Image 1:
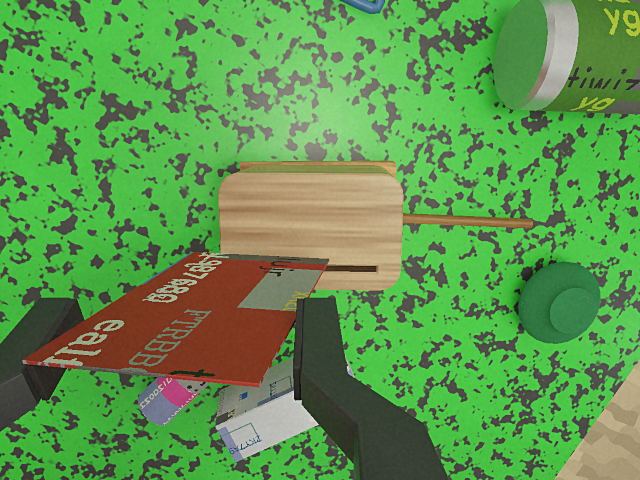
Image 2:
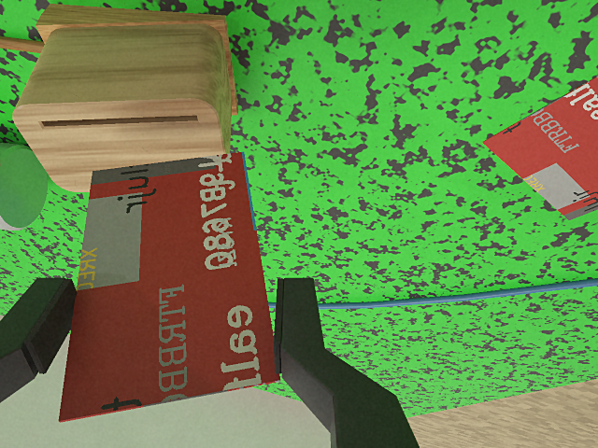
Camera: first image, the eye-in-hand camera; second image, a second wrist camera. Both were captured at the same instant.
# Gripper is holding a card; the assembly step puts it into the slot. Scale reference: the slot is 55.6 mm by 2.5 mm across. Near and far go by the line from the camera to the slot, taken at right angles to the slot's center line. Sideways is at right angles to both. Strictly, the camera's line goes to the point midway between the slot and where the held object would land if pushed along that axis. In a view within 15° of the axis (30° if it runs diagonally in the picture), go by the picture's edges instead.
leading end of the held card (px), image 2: x=169, y=161
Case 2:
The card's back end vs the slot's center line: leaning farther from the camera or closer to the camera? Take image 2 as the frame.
closer
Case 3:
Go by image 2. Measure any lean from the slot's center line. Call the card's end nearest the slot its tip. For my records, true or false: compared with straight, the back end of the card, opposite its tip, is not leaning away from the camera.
True
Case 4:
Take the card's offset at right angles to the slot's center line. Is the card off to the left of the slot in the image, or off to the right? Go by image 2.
It's off to the right.
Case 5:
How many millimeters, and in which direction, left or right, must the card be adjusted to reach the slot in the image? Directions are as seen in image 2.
19.2 mm, left
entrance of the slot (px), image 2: x=120, y=122
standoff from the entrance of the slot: 12.8 mm
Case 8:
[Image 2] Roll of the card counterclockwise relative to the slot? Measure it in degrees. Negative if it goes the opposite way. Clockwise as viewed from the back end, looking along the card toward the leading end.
0
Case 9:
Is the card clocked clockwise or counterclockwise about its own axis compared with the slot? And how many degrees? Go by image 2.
0°
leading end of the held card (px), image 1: x=258, y=256
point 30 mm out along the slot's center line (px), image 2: x=104, y=184
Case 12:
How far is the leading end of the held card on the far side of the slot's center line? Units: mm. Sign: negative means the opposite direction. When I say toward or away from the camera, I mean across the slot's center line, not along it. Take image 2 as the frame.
0.8
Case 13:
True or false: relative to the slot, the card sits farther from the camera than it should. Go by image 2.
True
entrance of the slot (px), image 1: x=307, y=268
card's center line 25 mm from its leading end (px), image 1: x=235, y=277
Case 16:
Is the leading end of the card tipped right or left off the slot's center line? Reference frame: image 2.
left
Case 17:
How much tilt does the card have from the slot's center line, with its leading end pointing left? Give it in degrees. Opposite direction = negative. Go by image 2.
6
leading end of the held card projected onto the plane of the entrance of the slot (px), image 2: x=173, y=137
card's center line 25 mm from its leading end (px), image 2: x=170, y=213
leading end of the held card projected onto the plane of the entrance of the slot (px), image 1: x=264, y=248
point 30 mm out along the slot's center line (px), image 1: x=300, y=292
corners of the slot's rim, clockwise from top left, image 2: x=40, y=122, x=196, y=116, x=197, y=122, x=43, y=127
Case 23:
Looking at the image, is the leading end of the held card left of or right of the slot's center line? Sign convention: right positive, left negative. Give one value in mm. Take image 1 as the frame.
-19.2
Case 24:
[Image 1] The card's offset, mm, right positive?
-19.2 mm
